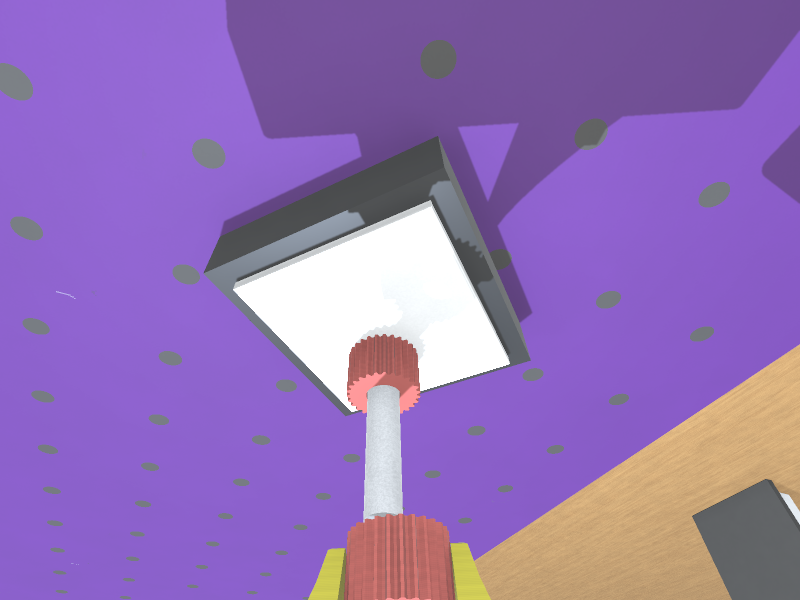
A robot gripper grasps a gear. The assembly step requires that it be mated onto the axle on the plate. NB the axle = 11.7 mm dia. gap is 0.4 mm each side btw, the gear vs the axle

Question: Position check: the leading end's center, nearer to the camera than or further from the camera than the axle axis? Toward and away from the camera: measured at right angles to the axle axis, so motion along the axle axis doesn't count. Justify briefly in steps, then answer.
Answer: Leading end at (398, 534), axle at (383, 521)
Gap along the axis ≈ 7.9 mm
Pushed straight on, it lands at (397, 505)
Its miss has a component of 15.4 px nearer to the camera
Scale that way ≈ 1.48 px/mm
Offset = 15.4 / 1.48 = 10.4 mm
Answer: Nearer
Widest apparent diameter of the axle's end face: 40 px
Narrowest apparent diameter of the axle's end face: 16 px
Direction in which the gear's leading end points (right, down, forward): [-0.02, -0.67, 0.74]
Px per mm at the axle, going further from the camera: 1.4
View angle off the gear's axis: 69°
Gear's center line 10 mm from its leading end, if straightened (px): (399, 576)
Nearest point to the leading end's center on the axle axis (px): (383, 549)
